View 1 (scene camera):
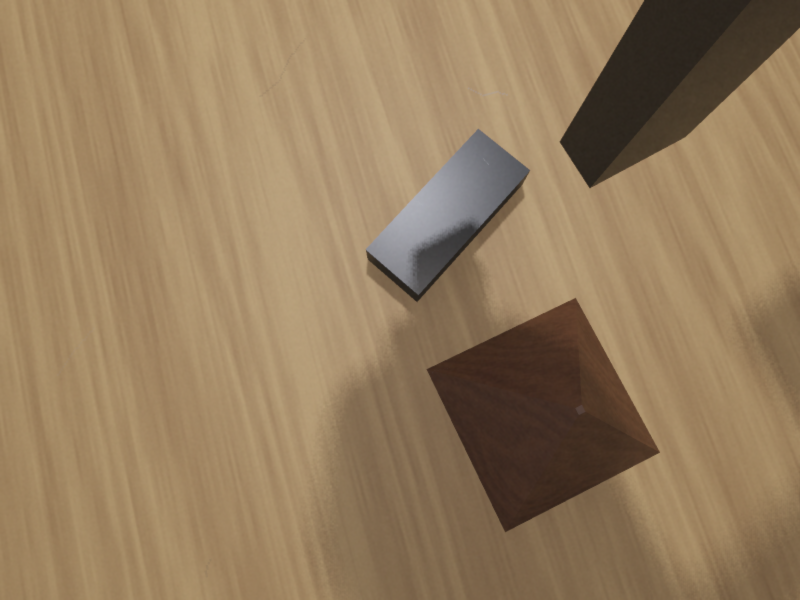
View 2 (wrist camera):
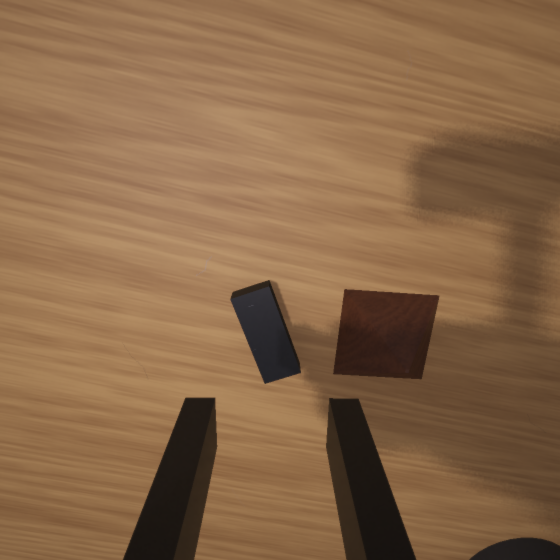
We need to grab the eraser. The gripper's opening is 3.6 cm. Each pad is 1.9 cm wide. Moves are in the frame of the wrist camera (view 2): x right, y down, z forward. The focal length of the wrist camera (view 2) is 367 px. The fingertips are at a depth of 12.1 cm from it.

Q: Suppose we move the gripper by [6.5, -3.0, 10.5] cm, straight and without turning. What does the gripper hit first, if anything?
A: The wooden pyramid
